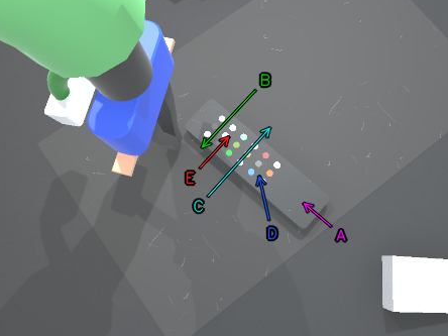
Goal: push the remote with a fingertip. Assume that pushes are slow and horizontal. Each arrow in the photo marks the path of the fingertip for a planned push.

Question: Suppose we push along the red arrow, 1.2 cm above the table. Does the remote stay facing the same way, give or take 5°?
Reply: No.
